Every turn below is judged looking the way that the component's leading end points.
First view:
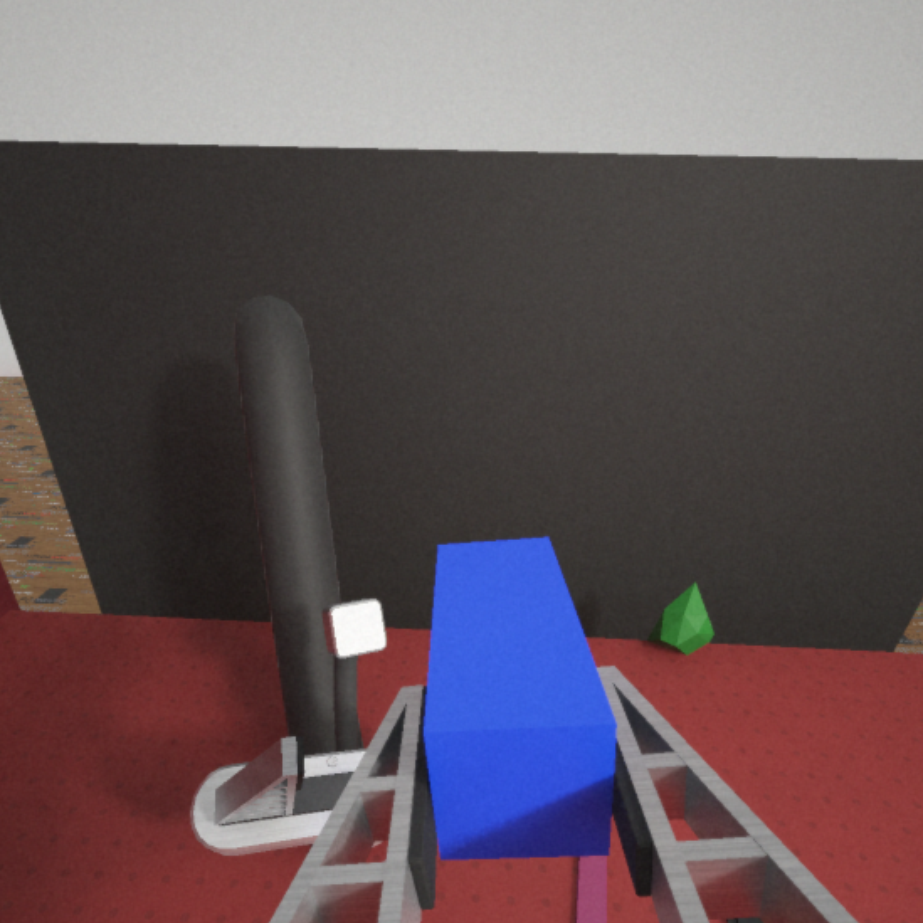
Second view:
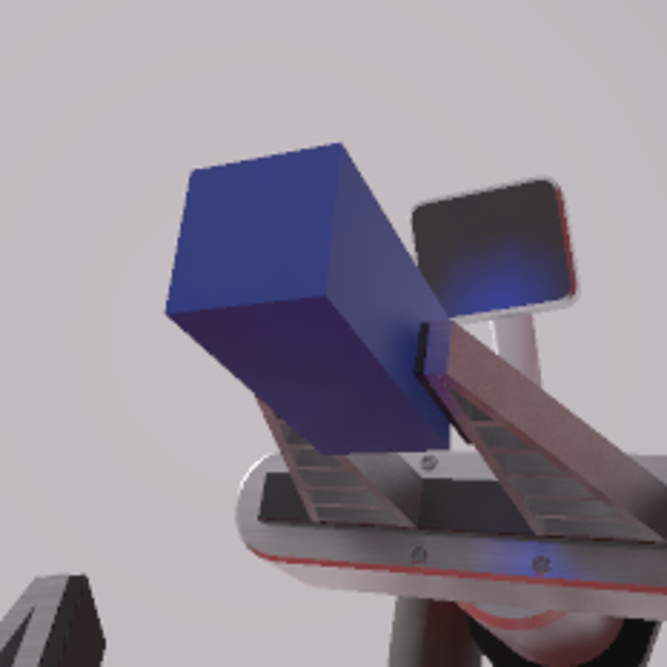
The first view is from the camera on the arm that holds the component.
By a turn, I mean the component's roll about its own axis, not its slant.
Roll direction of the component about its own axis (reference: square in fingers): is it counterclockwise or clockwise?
Clockwise

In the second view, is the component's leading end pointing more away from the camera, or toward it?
Toward

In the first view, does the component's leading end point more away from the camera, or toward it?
Away
